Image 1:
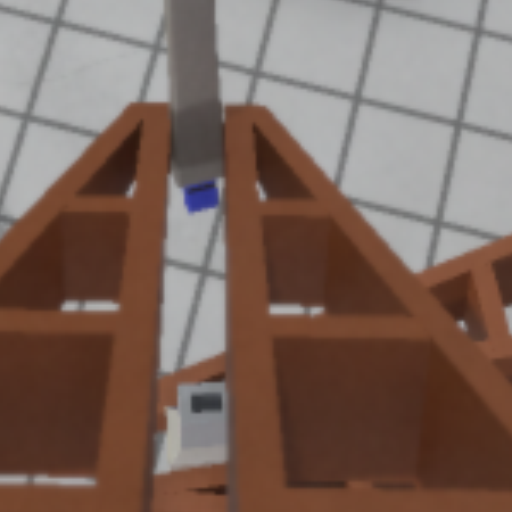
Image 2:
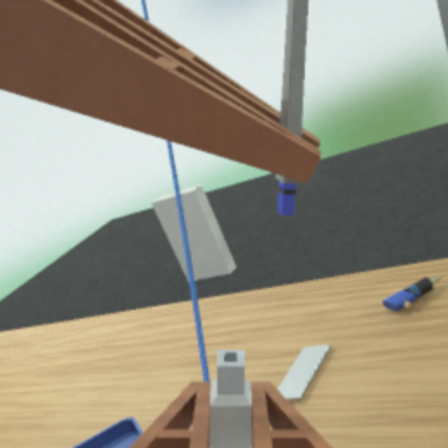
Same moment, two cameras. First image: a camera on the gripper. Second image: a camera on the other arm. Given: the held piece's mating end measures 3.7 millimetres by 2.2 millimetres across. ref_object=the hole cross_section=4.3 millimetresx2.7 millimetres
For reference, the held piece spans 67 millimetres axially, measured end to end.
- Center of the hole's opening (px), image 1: (207, 402)
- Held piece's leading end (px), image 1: (201, 203)
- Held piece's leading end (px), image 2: (285, 213)
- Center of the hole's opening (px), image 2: (230, 357)
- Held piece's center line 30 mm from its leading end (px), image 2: (296, 28)
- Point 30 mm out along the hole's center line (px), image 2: (230, 213)
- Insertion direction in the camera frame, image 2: [0.00, 0.86, 0.51]
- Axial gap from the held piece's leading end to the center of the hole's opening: 30.0 mm
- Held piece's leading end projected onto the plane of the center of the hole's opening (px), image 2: (279, 357)
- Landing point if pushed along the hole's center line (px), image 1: (199, 335)
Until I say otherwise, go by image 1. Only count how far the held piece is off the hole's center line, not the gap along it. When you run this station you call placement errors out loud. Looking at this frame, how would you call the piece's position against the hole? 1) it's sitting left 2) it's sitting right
1
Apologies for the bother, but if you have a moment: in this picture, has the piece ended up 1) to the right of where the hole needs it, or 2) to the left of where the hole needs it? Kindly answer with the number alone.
2
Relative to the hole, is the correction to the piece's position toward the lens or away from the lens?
Toward the lens
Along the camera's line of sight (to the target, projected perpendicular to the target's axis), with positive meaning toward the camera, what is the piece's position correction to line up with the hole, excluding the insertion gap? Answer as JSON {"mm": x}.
{"mm": 10.1}
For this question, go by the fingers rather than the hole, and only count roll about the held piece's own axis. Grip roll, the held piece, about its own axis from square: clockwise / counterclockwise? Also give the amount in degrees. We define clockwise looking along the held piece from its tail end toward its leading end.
Can't tell exactly from this view: probably between 3.0° counterclockwise and 32.0° counterclockwise. A closer look or another angle would help.
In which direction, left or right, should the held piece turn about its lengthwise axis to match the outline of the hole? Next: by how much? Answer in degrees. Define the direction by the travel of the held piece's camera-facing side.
Unclear from this view: probably between 20.0° left and 8.0° right. I'd look again from closer, or from another side.
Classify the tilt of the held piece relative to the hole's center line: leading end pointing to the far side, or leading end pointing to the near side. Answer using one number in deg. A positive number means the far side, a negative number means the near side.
-0.8
